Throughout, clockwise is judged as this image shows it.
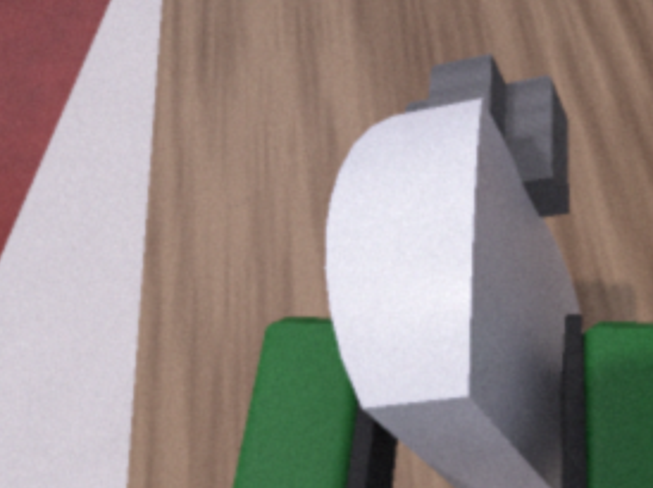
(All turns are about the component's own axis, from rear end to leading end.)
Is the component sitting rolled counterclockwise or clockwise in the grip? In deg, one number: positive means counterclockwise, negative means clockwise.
17
